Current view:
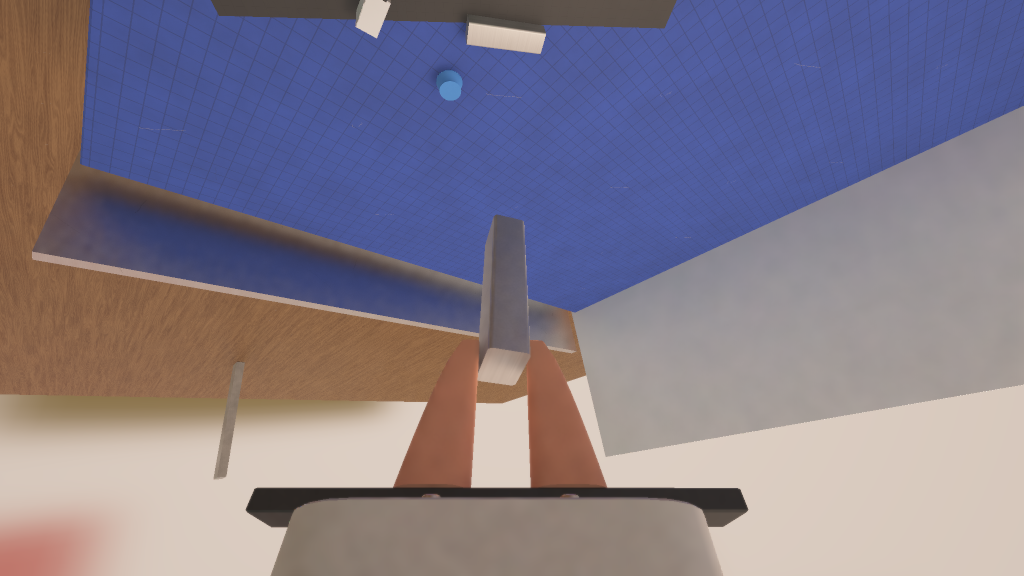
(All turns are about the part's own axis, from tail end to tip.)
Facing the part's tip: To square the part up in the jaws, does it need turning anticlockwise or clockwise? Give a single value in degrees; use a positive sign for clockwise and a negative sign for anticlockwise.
+14.3

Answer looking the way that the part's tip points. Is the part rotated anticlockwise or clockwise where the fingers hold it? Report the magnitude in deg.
14.3 degrees clockwise

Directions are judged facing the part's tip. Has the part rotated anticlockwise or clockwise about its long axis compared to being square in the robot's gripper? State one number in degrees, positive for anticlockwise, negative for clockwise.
+14.3
